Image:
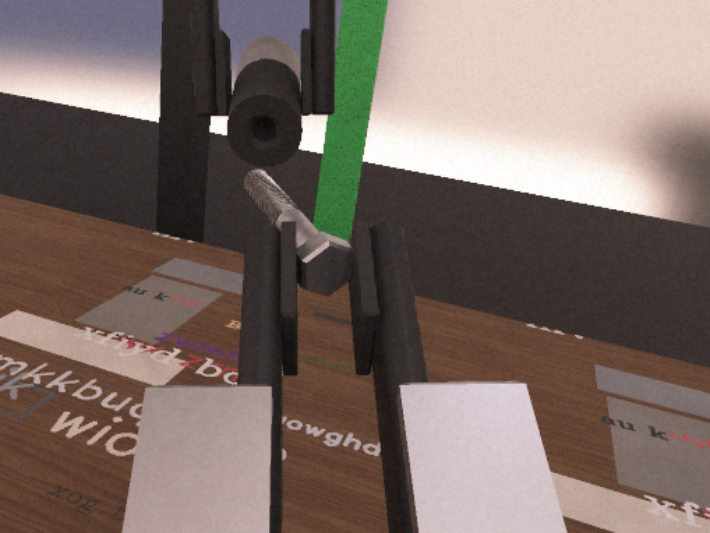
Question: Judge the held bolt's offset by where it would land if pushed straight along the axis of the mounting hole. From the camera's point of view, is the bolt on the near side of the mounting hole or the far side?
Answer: The near side.

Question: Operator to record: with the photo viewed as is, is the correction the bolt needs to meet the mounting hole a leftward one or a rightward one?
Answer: Rightward

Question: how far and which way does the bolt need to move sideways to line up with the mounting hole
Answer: 0.8 mm right

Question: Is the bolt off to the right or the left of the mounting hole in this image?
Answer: The left

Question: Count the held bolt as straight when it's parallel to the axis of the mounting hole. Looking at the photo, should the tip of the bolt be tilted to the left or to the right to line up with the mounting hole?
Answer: To the right.

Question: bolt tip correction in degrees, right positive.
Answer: 19

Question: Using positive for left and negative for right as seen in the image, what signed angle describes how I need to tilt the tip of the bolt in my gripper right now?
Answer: -19°

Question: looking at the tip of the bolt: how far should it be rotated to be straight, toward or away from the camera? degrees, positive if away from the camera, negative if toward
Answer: -7°
